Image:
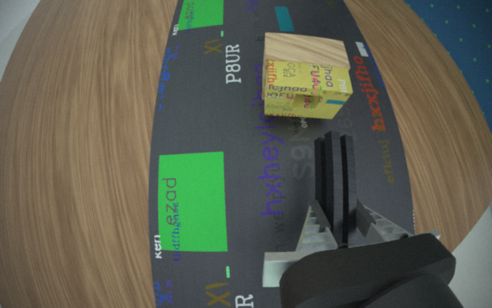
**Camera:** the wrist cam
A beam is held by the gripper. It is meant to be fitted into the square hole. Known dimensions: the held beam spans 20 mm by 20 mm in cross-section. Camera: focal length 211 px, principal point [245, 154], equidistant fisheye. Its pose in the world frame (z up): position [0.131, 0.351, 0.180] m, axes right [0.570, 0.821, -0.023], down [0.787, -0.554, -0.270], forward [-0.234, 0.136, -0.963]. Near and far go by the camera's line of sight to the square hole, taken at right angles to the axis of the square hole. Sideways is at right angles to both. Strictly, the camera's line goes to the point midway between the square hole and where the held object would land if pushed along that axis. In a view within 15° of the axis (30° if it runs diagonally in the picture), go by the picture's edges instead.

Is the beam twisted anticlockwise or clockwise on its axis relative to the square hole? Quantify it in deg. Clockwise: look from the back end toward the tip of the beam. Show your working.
Across its tip, its midline runs from [322, 135] to [343, 140]
Matched to the square hole, that would run from [320, 137] to [345, 139]
So it's rolled about 18° clockwise
Answer: 18° clockwise
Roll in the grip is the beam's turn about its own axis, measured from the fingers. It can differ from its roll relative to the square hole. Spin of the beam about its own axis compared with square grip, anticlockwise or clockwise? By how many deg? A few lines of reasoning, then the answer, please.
Across its tip, its midline runs from [322, 135] to [343, 140]
Square in the fingers, that would run from [320, 137] to [345, 139]
So it's rolled about 18° clockwise
Answer: 18° clockwise
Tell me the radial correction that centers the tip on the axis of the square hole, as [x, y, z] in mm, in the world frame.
[-10.4, -13.7, -4.4]
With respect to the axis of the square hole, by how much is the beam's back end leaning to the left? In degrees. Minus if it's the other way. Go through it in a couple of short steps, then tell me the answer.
Tip at [333, 138]
50 mm back along its center line: [335, 210]
If it were straight, that would be at [336, 210]
The difference has a component of 0.9 px to the left
At about 1.48 px/mm, that's 0.9 / 1.48 = 0.6 mm
Its back end leans asin(0.6 / 50) = 1° that way, so its tip points to the right
Answer: +1
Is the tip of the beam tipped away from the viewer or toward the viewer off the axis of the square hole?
Away
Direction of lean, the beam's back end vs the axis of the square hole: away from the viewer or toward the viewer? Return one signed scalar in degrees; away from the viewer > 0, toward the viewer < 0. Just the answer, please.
-3
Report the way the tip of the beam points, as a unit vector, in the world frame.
[-0.78, 0.63, -0.04]
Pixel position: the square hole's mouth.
[306, 101]
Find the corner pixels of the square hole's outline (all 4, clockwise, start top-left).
[295, 93], [322, 96], [315, 108], [291, 107]
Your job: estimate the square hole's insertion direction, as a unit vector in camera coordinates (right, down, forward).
[0.04, -0.96, 0.27]
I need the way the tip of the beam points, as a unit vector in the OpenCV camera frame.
[0.07, -0.95, 0.30]
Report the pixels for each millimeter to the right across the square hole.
1.3
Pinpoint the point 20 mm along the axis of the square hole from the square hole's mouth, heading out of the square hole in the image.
[308, 125]
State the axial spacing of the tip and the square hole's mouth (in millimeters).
30.5
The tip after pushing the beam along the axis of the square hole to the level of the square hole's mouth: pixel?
[328, 100]
